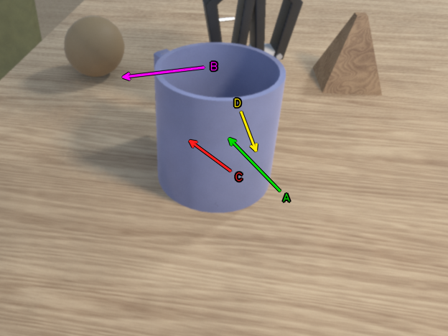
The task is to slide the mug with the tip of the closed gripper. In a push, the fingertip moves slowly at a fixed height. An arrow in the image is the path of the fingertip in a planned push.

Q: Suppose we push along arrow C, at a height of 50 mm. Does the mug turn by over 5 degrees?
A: Yes
